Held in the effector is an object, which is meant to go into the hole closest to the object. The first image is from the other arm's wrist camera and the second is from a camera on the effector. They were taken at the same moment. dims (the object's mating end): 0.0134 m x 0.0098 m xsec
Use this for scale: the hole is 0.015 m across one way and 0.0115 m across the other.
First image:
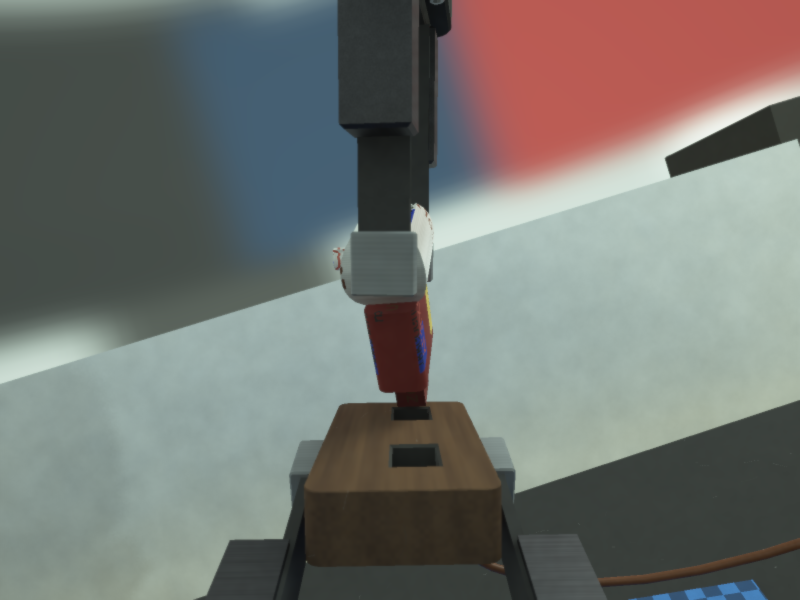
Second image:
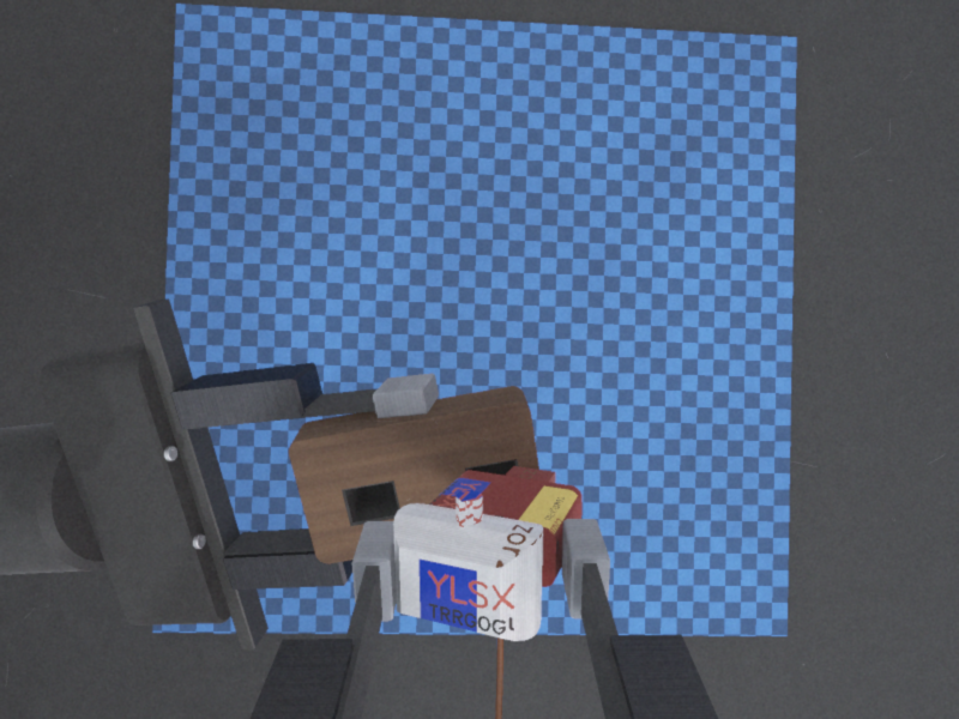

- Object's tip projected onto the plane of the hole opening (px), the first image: (413, 403)
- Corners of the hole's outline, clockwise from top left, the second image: (467, 469), (515, 461), (520, 494), (473, 502)
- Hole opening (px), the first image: (411, 413)
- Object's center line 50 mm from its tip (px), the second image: (473, 560)
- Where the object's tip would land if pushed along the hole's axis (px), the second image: (533, 478)
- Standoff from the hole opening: 3.1 mm
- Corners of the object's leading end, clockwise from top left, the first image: (402, 384), (428, 383), (425, 406), (398, 406)
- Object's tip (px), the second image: (534, 483)
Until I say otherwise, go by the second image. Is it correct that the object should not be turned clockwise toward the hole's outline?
Yes
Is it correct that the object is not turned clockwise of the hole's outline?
No
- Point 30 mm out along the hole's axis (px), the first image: (409, 321)
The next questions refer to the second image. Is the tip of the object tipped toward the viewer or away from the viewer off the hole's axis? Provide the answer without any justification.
Away
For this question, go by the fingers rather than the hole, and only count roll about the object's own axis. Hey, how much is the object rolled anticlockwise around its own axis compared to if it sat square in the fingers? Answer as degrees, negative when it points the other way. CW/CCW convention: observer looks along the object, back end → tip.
-0.6
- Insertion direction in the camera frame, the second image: [-0.06, -0.26, 0.96]
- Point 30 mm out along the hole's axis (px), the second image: (502, 532)
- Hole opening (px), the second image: (494, 482)
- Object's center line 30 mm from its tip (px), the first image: (401, 320)
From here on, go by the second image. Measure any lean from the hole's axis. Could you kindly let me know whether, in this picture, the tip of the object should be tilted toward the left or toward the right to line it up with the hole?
The tip should be tilted toward the left.
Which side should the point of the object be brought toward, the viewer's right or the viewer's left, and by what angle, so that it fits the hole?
The viewer's left, 23.4°
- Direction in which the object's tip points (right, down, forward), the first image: [0.14, 0.88, 0.46]
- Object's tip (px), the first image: (413, 394)
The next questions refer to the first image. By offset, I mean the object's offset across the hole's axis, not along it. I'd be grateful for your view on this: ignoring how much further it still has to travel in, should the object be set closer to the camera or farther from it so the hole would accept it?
closer
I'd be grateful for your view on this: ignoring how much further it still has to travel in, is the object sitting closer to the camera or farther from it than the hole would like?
farther
